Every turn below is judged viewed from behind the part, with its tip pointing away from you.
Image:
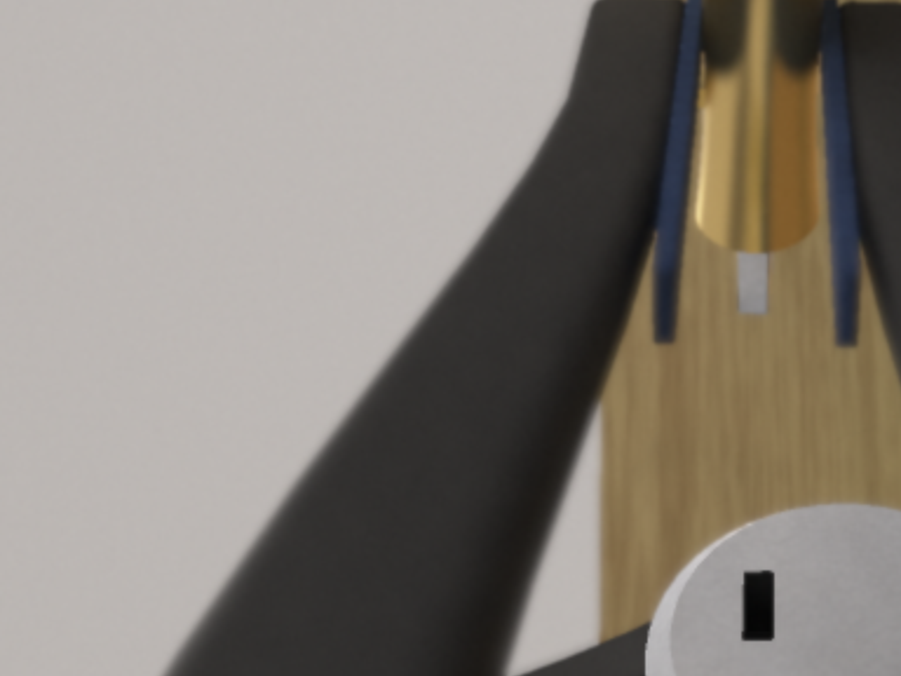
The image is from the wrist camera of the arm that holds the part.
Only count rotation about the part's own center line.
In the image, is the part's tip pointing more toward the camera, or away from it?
away
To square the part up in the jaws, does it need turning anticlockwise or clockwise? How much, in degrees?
anticlockwise, 3°
